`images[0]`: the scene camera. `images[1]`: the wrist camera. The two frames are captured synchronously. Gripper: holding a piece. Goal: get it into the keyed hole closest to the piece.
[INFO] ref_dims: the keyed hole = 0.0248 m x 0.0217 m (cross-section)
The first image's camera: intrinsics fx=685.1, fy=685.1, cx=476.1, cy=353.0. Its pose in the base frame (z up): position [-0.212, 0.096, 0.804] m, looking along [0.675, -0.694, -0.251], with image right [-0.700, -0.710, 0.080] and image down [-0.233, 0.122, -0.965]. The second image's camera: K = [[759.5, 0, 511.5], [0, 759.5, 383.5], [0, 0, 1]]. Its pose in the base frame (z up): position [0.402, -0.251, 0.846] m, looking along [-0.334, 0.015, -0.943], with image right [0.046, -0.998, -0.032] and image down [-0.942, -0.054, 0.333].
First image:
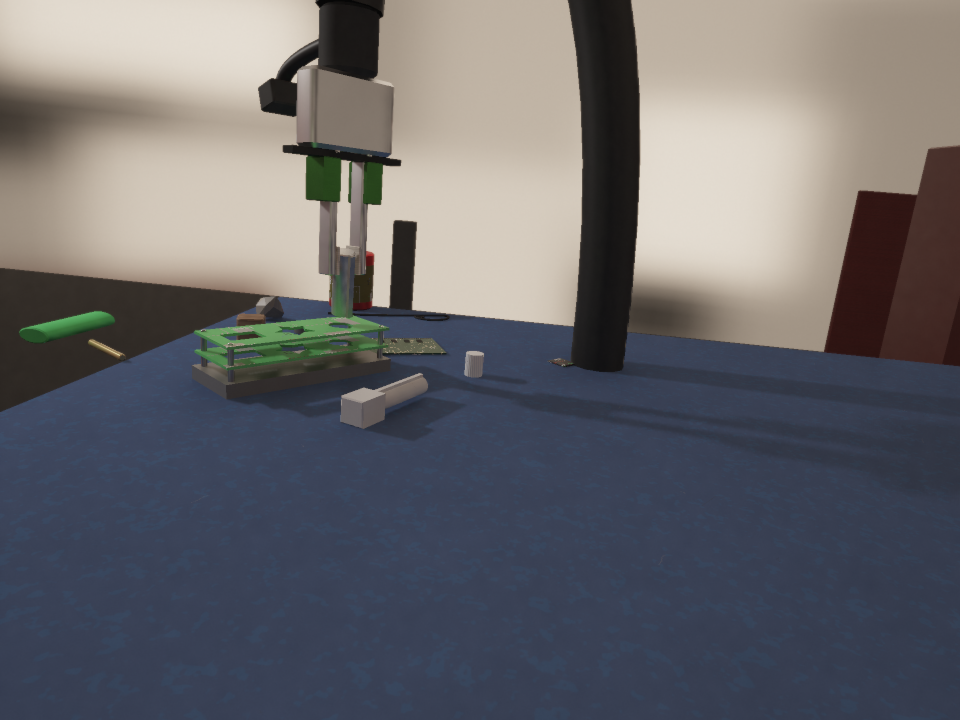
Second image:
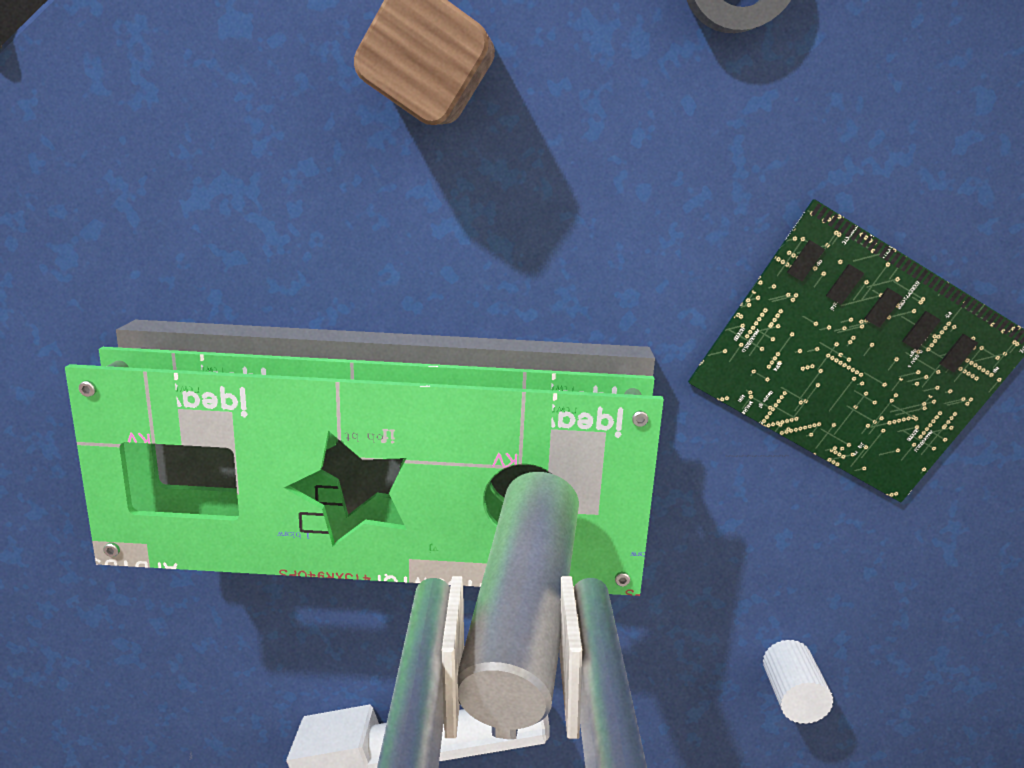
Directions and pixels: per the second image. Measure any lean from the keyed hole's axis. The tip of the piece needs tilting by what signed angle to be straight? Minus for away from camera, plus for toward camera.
-11°

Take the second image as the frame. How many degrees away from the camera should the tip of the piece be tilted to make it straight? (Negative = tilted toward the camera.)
11°
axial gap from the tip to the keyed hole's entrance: 9.1 mm
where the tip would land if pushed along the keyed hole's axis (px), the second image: [542, 483]
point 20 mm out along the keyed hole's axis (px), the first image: [341, 303]
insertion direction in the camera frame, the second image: [0.03, -0.33, 0.94]
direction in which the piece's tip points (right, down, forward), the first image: [-0.13, 0.88, 0.46]
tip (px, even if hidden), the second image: [542, 499]
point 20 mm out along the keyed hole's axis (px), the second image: [522, 539]

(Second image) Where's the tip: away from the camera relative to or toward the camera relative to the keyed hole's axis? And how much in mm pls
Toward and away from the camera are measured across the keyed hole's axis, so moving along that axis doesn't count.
toward, 5.6 mm

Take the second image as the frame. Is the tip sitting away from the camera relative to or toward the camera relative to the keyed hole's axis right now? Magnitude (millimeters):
toward, 5.6 mm

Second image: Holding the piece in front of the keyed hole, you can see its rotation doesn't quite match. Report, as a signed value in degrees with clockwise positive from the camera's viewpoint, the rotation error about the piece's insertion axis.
-3 degrees
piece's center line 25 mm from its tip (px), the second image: [528, 568]
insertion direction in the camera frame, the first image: [-0.08, 0.96, 0.25]
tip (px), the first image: [341, 313]
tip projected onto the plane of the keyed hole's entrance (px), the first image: [341, 323]
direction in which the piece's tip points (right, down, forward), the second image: [0.16, -0.50, 0.85]
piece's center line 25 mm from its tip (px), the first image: [342, 288]
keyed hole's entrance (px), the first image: [340, 325]
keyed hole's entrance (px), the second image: [524, 501]

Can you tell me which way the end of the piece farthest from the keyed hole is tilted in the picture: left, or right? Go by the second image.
Left

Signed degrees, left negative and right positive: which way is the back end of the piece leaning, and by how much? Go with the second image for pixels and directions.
-8°

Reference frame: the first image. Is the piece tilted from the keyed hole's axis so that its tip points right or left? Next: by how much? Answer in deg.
left, 1 degree
